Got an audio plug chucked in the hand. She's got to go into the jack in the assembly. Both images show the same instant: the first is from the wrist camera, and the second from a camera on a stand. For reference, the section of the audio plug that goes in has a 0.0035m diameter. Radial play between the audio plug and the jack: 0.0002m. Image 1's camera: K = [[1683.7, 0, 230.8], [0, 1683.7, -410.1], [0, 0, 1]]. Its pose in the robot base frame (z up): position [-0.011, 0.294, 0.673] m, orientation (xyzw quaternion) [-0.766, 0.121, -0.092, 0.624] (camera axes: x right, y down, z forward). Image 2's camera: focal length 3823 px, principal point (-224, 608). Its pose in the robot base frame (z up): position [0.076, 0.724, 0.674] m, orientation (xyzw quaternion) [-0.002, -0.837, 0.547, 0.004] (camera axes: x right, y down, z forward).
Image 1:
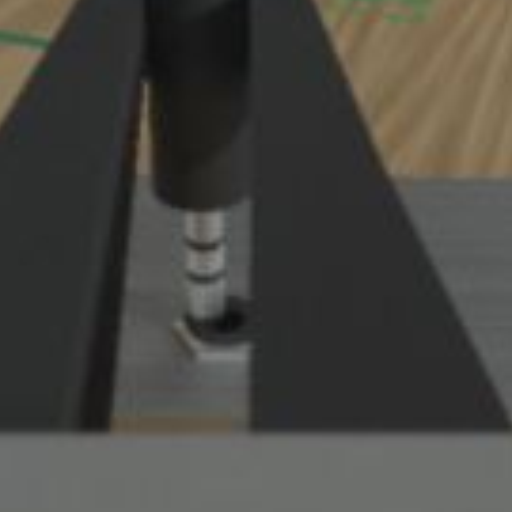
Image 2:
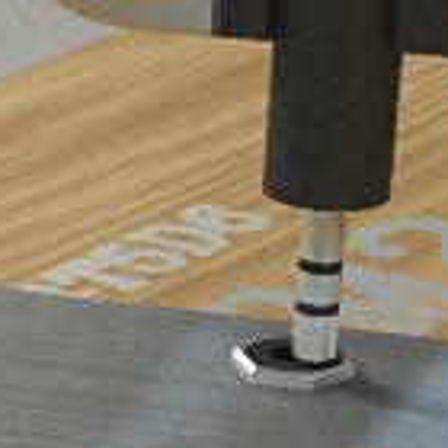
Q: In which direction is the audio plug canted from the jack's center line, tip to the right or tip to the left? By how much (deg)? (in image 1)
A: right, 1 deg
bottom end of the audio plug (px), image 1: (206, 312)
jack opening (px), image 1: (224, 320)
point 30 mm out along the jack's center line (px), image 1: (221, 36)
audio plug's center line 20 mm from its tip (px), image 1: (201, 126)
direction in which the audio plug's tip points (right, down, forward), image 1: [0.02, 0.98, 0.20]
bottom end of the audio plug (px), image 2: (313, 359)
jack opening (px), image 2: (293, 354)
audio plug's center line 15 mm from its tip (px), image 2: (327, 179)
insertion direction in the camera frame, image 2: [0.00, 0.92, 0.40]
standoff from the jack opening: 0 mm
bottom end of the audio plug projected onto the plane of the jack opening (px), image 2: (312, 361)
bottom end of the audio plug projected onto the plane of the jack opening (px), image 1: (206, 313)
